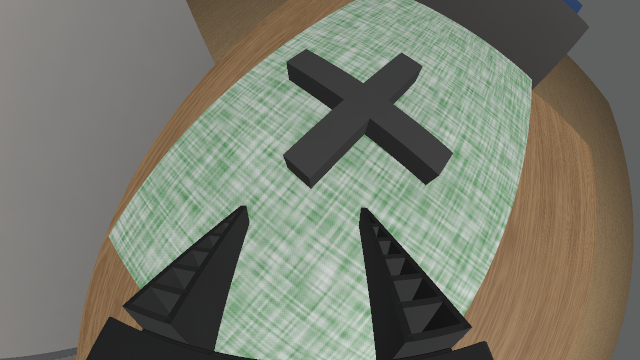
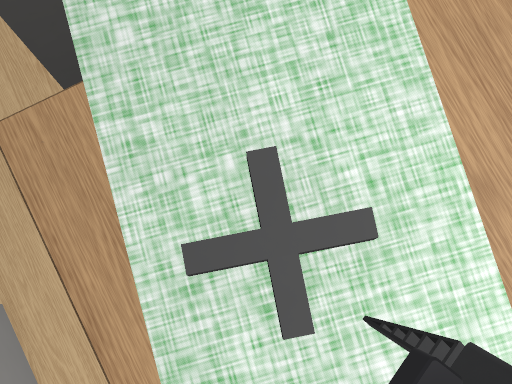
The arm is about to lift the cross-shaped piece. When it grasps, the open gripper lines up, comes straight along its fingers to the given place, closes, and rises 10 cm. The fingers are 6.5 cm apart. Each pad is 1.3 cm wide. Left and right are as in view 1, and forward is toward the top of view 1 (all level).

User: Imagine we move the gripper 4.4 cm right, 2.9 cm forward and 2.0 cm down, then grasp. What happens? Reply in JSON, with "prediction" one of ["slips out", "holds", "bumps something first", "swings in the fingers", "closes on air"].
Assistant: {"prediction": "bumps something first"}

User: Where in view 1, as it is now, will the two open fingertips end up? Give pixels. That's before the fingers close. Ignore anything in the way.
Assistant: [323, 179] and [412, 180]

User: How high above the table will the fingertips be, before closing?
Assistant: 1.2 cm

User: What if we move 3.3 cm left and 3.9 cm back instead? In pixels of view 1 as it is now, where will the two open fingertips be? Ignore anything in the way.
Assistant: [196, 274] and [302, 285]

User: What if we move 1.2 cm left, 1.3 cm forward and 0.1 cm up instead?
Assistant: [230, 192] and [338, 194]

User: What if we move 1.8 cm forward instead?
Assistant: [250, 184] and [358, 186]

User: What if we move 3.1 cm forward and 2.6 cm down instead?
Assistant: [262, 178] and [351, 180]

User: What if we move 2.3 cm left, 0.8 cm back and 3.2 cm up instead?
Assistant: [184, 216] and [320, 223]
